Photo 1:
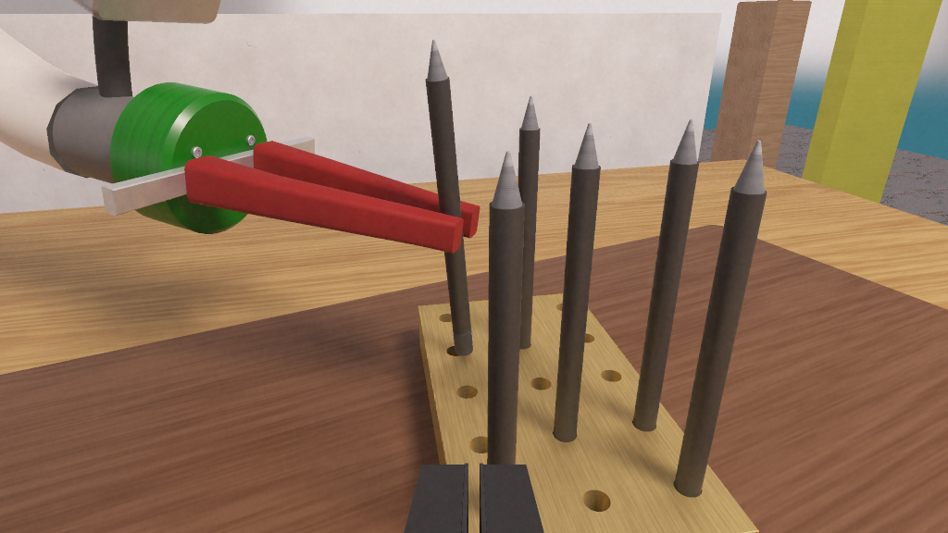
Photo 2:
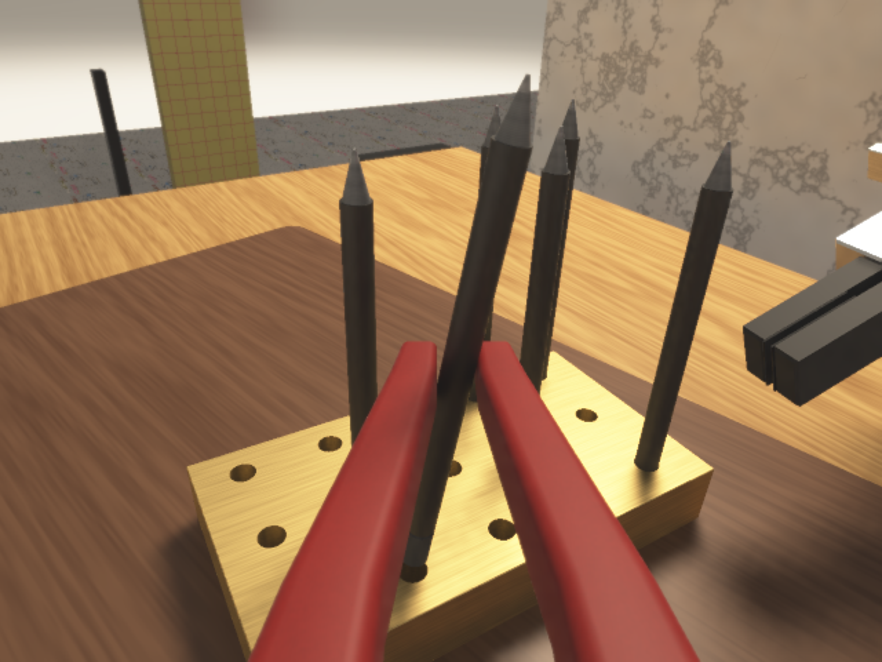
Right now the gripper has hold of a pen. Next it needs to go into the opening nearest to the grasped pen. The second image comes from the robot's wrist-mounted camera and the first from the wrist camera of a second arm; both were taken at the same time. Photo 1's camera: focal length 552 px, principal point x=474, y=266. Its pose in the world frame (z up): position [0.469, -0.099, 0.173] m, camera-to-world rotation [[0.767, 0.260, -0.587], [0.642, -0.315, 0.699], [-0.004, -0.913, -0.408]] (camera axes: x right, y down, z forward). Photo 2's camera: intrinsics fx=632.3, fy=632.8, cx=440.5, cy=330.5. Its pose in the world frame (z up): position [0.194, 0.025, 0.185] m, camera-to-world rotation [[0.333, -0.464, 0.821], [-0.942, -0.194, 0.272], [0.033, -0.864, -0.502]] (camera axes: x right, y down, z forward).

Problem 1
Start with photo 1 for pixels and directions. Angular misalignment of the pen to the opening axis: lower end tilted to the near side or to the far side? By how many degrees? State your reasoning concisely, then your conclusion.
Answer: If it were straight, the pen would be seen about 57° from end-on
It's seen about 50° from end-on
Its tail end leans 57 - 50 = 7° to the near side, so its lower end points to the far side
Answer: 7° to the far side
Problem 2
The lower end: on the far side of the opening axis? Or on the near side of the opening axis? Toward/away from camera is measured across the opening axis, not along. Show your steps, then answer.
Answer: Photo 1: lower end at x=464, y=351, opening at x=455, y=350
Photo 2: lower end at x=413, y=557, opening at x=412, y=570
Let g be the gap along the axis, d the offset away from photo 1's camera, and s the offset to the right in photo 1
s ≈ 4.0 mm
In photo 1 it looks -0.3 mm out along the axis: 0.84 g + 0.54 d = -0.3
In photo 2 it looks 0.0 mm across the axis (right is positive): -0.93 d - 0.36 s = 0.0
Solving: g = 0.6 mm, d = -1.5 mm
Answer: Near side
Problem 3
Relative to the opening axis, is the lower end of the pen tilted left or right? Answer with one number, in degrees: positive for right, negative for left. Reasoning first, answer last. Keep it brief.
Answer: Lower end at x=464, y=351
50 mm back along its center line: x=455, y=263
If it were straight, that would be at x=462, y=256
The difference has a component of 7.5 px left
At about 2.26 px/mm, that's 7.5 / 2.26 = 3.3 mm
Its tail end leans asin(3.3 / 50) = 4° that way, so its lower end points right
Answer: 4
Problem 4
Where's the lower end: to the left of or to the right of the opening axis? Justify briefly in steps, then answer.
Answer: Lower end at x=464, y=351, opening at x=455, y=350
Gap along the axis ≈ 0.7 mm
Pushed straight in, it lands at x=464, y=352
Its miss has a component of 8.2 px right
Scale that way ≈ 2.06 px/mm
Offset = 8.2 / 2.06 = 4.0 mm
Answer: Right
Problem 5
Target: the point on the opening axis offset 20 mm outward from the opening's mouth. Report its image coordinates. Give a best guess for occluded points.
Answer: x=455, y=314
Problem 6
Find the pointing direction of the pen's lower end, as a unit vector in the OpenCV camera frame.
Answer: [0.07, 0.85, 0.53]
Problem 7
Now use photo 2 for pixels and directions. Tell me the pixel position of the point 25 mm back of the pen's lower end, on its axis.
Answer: x=426, y=499
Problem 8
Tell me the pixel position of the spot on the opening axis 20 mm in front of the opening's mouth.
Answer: x=413, y=523
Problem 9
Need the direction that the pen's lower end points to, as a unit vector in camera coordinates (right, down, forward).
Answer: [-0.18, 0.84, 0.50]
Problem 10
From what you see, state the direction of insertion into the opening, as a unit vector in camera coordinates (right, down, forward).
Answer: [-0.03, 0.86, 0.50]
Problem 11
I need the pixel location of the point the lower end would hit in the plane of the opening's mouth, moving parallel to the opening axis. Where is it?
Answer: x=413, y=558
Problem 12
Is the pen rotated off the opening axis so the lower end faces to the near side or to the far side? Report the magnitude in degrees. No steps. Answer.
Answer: 1° to the far side
